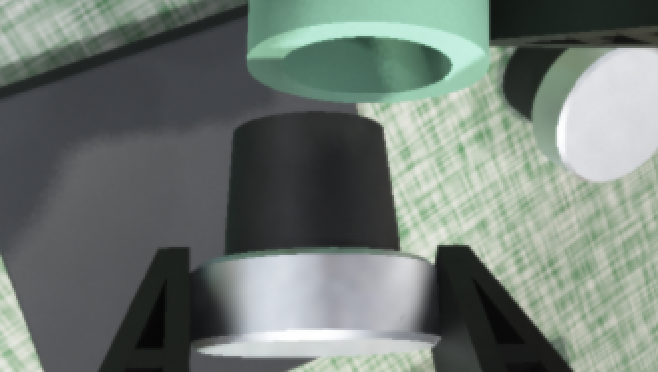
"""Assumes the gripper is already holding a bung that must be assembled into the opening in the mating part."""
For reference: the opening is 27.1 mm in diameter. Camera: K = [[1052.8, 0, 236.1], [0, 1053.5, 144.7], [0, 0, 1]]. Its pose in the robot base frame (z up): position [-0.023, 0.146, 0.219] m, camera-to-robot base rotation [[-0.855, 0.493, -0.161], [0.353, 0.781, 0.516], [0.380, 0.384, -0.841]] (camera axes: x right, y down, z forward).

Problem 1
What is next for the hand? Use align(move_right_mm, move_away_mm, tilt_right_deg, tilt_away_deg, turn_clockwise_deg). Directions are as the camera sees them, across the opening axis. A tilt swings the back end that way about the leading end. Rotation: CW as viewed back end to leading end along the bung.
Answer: align(9.0, 0.5, -4, 0, 0)
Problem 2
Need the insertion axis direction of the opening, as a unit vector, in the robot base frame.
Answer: [-0.56, -0.60, -0.57]
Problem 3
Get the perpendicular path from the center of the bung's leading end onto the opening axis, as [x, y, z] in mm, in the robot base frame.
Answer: [-7.4, 3.2, 3.9]
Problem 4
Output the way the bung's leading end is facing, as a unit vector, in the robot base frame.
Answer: [-0.50, -0.62, -0.60]
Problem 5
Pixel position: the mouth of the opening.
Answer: (366, 67)
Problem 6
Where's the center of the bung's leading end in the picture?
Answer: (307, 133)
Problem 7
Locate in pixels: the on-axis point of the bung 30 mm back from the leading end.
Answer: (314, 327)
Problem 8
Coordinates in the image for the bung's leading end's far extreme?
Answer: (308, 152)
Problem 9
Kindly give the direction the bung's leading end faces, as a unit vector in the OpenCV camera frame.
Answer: [-0.02, -0.96, 0.26]
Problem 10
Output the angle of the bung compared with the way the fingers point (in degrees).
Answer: 39°
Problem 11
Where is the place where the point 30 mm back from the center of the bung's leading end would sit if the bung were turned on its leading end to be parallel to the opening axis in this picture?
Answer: (301, 327)
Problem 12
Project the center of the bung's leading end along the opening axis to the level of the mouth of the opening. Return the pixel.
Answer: (309, 65)
